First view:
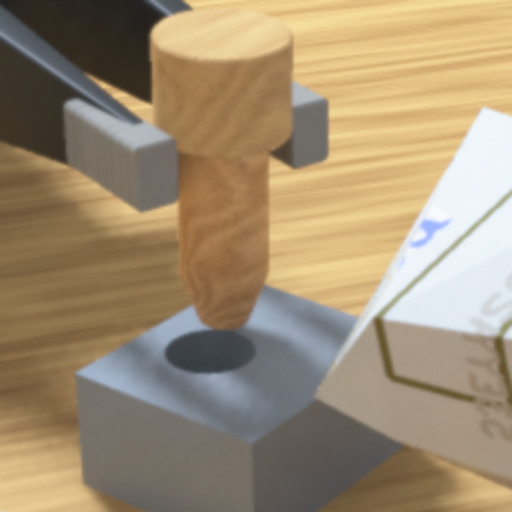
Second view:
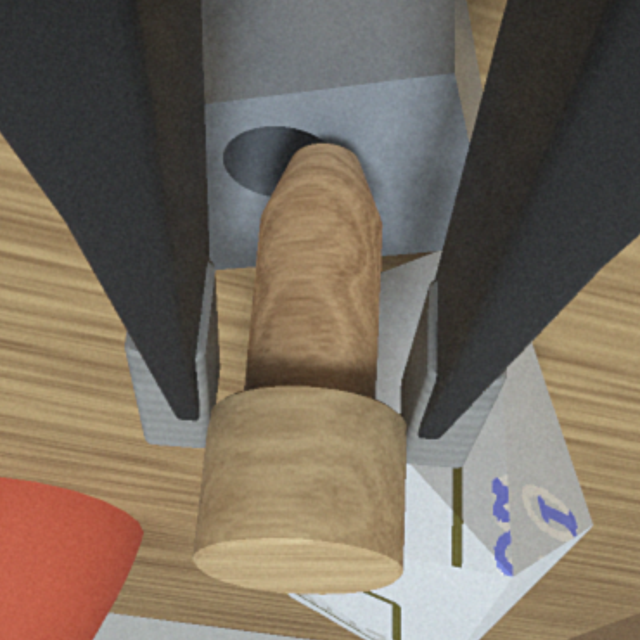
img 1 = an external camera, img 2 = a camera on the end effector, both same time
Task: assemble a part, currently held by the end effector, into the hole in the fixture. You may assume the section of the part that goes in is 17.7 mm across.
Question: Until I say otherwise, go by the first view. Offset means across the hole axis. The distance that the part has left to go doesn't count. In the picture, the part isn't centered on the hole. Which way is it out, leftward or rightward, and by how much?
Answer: Rightward, 3.0 mm
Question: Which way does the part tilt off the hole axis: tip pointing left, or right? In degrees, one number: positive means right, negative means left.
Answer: -1
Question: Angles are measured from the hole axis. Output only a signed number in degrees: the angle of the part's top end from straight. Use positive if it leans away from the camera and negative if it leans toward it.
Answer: -2
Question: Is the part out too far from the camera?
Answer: Yes
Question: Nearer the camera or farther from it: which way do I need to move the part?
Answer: Nearer the camera.
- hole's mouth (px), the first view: (210, 351)
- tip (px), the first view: (224, 317)
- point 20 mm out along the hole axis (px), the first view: (207, 261)
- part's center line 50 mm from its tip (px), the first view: (222, 88)
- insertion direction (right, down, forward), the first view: [-0.03, 0.88, 0.48]
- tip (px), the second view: (325, 164)
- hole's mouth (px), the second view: (281, 163)
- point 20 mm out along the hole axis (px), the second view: (270, 274)
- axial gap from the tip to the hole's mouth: 3.3 mm
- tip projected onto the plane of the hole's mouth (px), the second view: (326, 146)
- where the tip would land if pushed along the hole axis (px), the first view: (224, 331)
